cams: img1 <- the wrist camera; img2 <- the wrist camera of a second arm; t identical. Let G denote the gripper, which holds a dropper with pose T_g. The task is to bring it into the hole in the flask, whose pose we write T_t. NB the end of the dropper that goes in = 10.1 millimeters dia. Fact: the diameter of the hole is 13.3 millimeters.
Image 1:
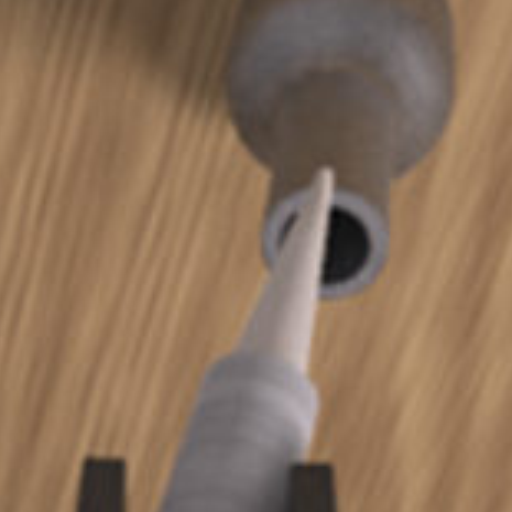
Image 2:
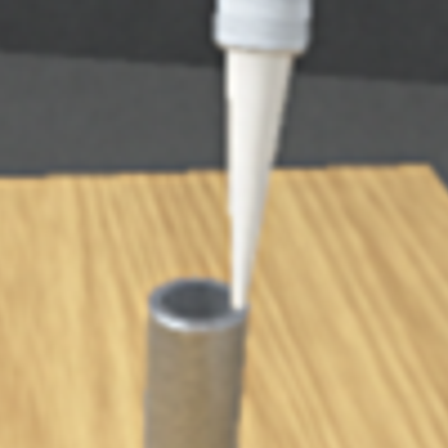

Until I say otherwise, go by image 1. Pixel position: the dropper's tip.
[325, 173]

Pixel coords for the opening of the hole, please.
[324, 245]

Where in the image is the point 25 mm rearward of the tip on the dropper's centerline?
[289, 293]

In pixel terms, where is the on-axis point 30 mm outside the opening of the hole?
[314, 353]

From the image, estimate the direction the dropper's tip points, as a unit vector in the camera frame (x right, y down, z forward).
[0.25, -0.66, 0.71]

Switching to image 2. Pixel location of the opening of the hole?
[198, 301]

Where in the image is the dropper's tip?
[239, 306]

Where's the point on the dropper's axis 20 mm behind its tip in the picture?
[249, 190]

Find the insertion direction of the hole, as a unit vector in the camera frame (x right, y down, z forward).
[-0.07, 0.84, 0.54]

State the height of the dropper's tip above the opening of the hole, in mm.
7.1

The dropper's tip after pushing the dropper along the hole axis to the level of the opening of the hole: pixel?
[236, 342]

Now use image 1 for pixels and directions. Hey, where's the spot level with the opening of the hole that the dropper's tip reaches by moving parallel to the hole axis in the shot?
[327, 152]

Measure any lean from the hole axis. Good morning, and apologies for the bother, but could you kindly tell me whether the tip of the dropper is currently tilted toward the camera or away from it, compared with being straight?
Toward

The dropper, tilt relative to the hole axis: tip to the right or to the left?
right

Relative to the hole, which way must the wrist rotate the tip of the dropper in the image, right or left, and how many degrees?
Left, 7 degrees

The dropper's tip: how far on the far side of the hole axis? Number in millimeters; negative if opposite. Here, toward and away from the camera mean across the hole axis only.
-14.7

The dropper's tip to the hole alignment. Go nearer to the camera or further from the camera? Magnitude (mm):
14.7 mm further
